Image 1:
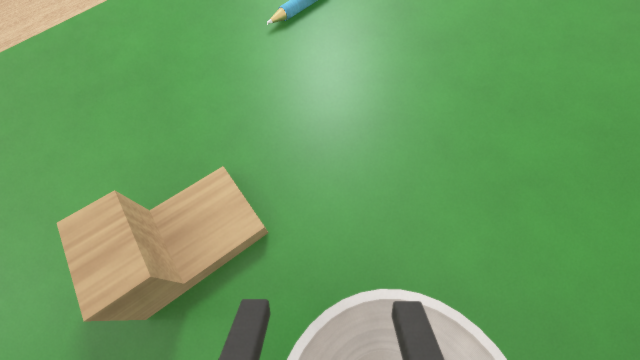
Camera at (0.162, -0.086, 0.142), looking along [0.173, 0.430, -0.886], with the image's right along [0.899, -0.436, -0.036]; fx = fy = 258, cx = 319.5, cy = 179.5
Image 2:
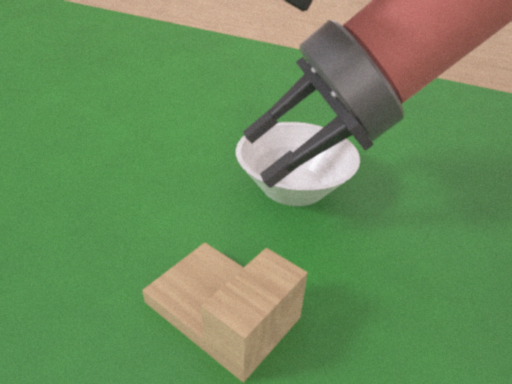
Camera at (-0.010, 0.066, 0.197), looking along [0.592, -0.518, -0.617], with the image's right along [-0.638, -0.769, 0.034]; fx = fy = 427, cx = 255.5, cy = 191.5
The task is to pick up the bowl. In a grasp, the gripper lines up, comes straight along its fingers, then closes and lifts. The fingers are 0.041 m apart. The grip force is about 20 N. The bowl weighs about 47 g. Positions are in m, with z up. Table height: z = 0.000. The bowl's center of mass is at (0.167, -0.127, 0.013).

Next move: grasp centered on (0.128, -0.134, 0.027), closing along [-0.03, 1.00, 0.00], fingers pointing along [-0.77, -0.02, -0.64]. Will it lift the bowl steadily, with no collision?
No
